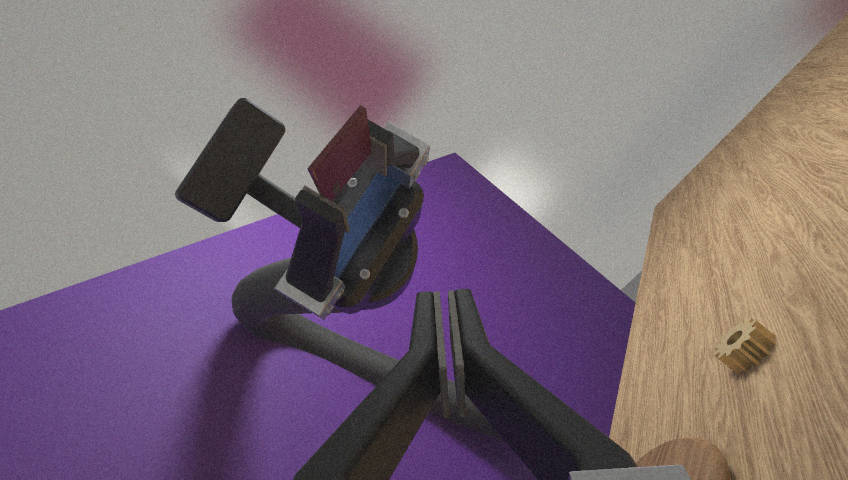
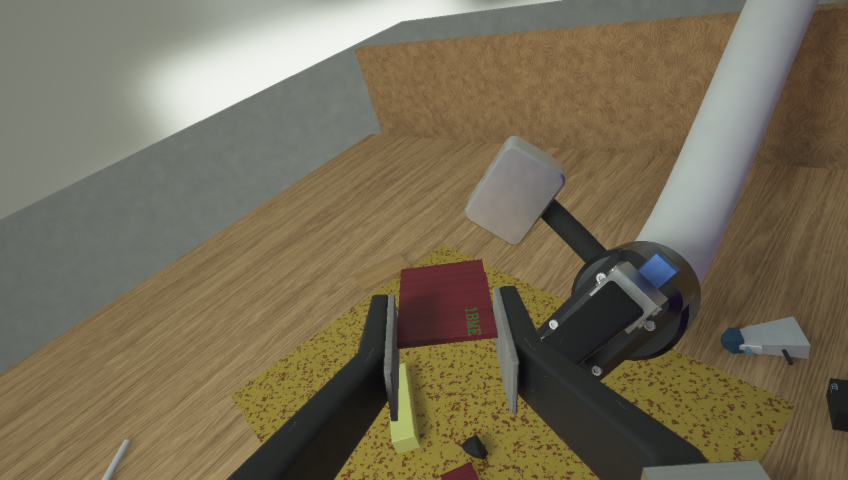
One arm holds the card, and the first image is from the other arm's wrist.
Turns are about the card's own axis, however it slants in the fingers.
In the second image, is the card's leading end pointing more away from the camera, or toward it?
away
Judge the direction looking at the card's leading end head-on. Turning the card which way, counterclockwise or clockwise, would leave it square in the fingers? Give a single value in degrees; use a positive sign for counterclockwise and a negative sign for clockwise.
4.9
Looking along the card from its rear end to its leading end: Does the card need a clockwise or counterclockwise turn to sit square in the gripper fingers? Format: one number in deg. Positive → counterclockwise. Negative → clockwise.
-4.9
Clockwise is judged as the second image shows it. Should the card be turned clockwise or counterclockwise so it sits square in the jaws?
clockwise
